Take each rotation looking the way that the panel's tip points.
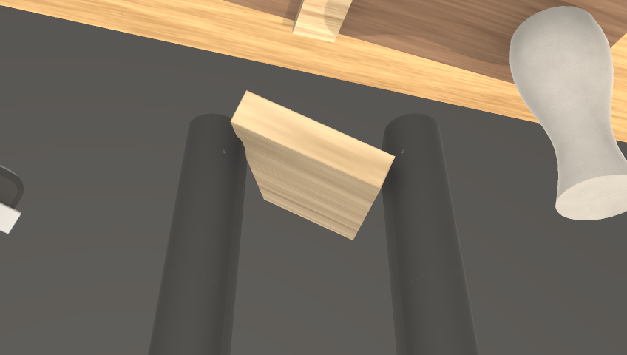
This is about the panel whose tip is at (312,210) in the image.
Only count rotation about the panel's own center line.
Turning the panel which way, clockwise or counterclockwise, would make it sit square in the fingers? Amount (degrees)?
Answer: Counterclockwise, 25°

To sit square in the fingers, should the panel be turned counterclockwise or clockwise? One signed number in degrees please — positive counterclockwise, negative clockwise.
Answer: 25
